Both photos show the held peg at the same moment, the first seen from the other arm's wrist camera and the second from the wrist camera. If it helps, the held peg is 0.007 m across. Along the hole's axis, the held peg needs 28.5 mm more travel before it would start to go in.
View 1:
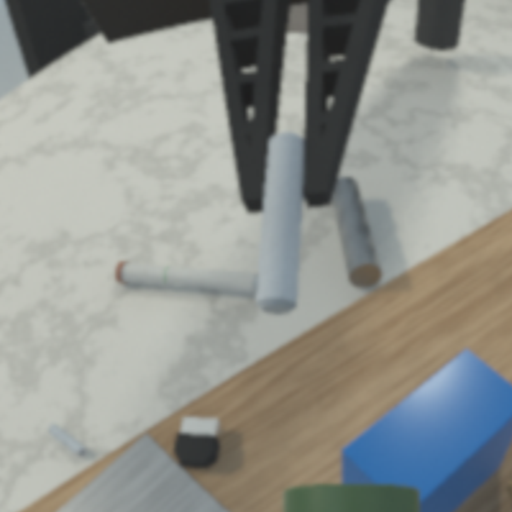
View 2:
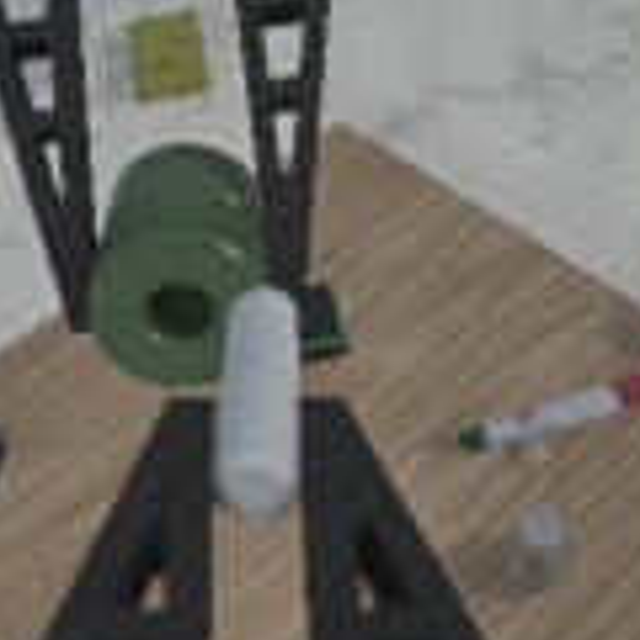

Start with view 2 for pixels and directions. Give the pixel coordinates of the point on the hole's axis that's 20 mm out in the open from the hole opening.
(172, 400)
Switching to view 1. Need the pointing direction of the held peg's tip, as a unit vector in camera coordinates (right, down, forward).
[-0.03, 0.98, -0.21]
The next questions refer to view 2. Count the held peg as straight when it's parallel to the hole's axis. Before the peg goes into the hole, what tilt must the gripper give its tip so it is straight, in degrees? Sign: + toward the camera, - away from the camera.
+6°
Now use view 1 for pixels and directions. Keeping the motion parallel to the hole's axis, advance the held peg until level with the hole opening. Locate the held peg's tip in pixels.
(270, 479)
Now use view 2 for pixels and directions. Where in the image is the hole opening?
(179, 315)
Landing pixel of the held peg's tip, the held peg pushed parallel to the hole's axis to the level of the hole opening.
(259, 199)
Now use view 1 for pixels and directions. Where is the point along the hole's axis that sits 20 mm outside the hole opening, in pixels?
(351, 384)
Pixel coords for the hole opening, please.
(351, 490)
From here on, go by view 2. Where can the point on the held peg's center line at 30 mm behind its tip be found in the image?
(256, 464)
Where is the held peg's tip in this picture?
(263, 314)
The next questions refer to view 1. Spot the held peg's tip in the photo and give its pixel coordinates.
(276, 310)
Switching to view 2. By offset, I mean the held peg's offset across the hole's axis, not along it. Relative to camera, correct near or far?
Far
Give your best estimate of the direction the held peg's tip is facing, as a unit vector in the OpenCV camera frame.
[0.03, -0.25, 0.97]
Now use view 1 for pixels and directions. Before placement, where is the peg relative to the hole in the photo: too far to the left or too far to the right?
It's too far to the left.
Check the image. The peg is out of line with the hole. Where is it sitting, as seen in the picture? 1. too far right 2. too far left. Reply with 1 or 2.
2
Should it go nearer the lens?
No
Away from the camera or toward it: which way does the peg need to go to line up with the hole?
away
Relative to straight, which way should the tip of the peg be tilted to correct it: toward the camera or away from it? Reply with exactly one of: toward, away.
toward
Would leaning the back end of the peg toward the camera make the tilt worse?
Yes
